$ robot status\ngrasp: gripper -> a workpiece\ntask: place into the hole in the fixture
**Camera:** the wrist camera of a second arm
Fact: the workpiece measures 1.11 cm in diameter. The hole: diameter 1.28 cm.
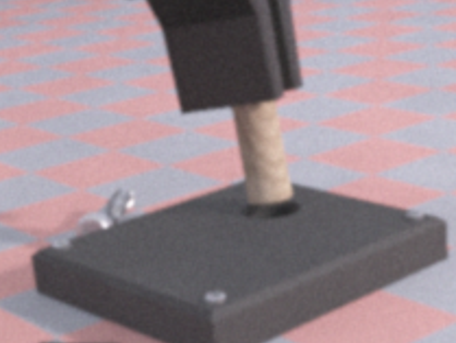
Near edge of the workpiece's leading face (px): [271, 203]
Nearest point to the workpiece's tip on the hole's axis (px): [270, 200]
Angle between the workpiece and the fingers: 0 degrees
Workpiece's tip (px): [271, 200]
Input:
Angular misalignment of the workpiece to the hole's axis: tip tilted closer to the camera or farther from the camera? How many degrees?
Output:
7 degrees closer
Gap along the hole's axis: 2.4 mm
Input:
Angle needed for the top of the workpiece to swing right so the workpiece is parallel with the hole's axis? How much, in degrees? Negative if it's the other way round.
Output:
5
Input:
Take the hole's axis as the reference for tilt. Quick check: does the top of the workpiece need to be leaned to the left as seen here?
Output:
No.
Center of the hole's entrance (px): [271, 209]
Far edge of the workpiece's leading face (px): [270, 197]
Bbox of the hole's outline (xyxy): [245, 201, 295, 217]
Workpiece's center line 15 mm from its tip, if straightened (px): [265, 142]
